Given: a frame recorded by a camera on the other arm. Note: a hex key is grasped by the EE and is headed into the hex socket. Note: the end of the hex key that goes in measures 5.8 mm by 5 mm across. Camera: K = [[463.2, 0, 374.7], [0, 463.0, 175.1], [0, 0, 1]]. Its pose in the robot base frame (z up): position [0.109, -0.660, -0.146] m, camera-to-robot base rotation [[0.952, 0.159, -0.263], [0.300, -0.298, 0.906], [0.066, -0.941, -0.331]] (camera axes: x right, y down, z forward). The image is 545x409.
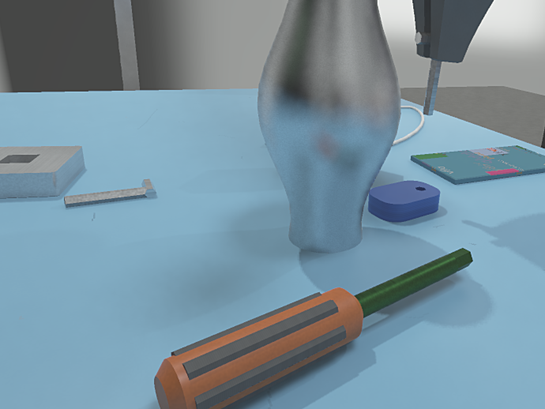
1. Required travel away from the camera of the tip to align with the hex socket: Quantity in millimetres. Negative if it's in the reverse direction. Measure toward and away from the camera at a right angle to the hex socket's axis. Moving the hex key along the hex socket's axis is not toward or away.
1
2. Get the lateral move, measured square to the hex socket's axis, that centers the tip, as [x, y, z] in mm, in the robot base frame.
[0.4, 0.6, 0.0]
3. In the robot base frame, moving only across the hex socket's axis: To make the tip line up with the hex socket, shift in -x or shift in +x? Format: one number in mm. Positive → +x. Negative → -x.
0
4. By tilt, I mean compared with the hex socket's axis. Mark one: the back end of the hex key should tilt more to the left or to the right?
left
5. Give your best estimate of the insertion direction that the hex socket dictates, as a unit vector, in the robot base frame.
[0.00, 0.00, -1.00]
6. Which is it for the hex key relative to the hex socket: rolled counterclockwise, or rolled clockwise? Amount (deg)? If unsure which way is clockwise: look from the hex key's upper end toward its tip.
Hard to tell from this view: probably between 43.0° clockwise and 0.0°. I'd look again from closer, or from another side.
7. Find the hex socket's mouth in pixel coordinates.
(420, 188)
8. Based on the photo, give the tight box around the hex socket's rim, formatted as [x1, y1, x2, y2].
[415, 186, 425, 190]
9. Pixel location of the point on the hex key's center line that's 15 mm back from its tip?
(432, 85)
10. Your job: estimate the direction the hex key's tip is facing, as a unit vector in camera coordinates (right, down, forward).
[-0.12, 0.92, 0.39]
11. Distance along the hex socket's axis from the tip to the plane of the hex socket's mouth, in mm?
42 mm
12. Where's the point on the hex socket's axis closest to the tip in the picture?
(428, 114)
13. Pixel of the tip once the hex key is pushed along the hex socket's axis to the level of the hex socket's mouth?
(419, 189)
